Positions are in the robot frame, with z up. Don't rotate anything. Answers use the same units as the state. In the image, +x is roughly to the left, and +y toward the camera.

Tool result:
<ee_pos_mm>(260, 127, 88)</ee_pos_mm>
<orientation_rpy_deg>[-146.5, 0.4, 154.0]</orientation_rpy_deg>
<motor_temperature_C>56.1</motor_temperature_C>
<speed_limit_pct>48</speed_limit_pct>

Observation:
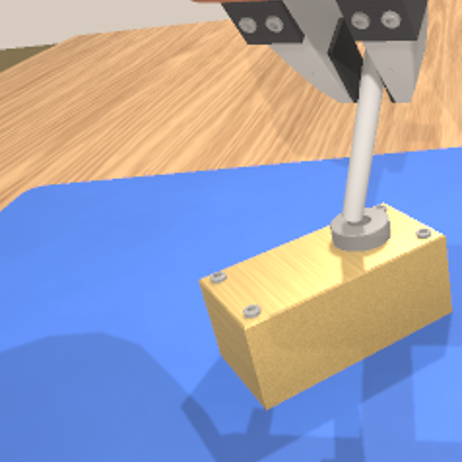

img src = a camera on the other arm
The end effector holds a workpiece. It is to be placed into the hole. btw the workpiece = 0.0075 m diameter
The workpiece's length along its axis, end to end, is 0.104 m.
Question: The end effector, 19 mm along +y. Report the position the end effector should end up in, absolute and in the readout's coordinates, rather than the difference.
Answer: (260, 146, 88)
